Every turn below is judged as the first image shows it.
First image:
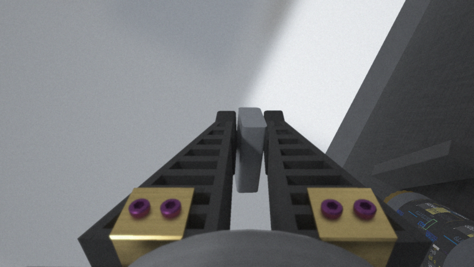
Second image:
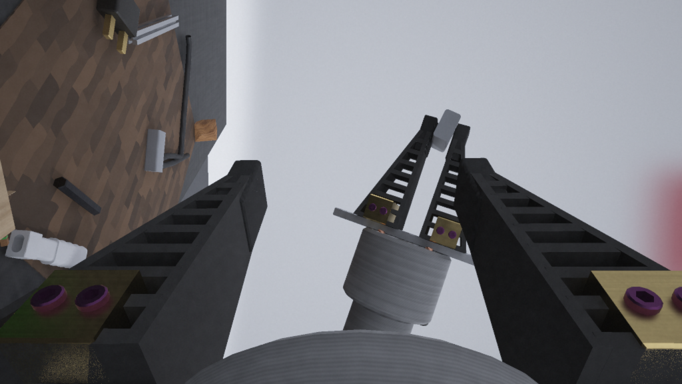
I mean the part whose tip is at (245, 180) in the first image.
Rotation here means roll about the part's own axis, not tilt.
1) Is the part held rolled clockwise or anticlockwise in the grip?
Anticlockwise
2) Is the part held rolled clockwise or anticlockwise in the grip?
Anticlockwise
